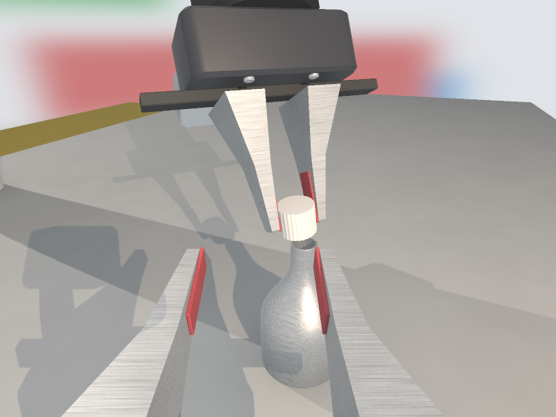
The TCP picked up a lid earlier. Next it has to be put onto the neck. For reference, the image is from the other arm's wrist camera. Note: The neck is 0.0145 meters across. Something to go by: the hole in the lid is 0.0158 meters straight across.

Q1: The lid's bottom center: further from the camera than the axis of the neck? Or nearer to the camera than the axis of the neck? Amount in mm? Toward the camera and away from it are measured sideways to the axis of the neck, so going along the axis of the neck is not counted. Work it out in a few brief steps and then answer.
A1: Bottom at [298, 230], neck at [304, 242]
Gap along the axis ≈ 8.6 mm
Pushed straight on, it lands at [297, 244]
Its miss has a component of 1.4 px nearer to the camera
Scale that way ≈ 0.99 px/mm
Offset = 1.4 / 0.99 = 1.4 mm
Answer: 1.4 mm nearer

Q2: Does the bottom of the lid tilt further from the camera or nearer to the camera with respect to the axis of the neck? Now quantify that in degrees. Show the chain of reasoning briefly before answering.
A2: Bottom at [298, 230]
10 mm back along its center line: [296, 213]
If it were straight, that would be at [298, 213]
The difference has a component of 0.7 px nearer to the camera
At about 0.89 px/mm, that's 0.7 / 0.89 = 0.8 mm
Its top leans asin(0.8 / 10) = 5° that way, so its bottom points further from the camera
Answer: 5° further

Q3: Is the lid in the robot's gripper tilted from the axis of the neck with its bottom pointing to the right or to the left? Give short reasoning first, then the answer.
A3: Bottom at [298, 230]
10 mm back along its center line: [296, 213]
If it were straight, that would be at [298, 213]
The difference has a component of 2.5 px to the left
At about 1.96 px/mm, that's 2.5 / 1.96 = 1.3 mm
Its top leans asin(1.3 / 10) = 7° that way, so its bottom points to the right
Answer: right
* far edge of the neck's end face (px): [304, 236]
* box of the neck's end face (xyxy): [290, 236, 317, 250]
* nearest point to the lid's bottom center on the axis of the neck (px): [304, 229]
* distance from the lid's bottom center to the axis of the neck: 3.6 mm
